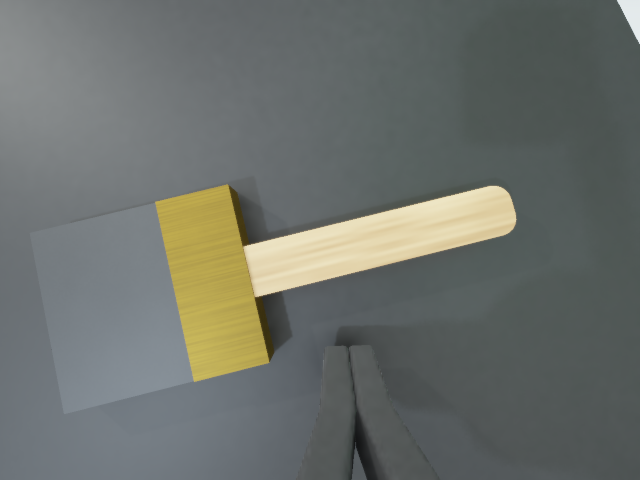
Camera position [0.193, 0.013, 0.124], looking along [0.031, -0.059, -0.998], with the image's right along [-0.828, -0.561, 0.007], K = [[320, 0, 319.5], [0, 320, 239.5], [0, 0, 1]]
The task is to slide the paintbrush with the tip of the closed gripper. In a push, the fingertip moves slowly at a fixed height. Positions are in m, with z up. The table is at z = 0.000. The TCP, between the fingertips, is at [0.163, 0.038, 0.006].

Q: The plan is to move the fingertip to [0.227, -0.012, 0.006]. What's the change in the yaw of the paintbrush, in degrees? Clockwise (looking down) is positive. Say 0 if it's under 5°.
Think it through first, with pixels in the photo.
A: The push goes from [347, 366] to [280, 154].
In the photo, it goes mostly up.
The center of mass is at [231, 276].
The push's line passes right of the center of mass.
Pushing up, right of the center of mass, turns it counterclockwise.
Answer: -42

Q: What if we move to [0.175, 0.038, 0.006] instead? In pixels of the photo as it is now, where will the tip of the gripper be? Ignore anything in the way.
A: [319, 347]
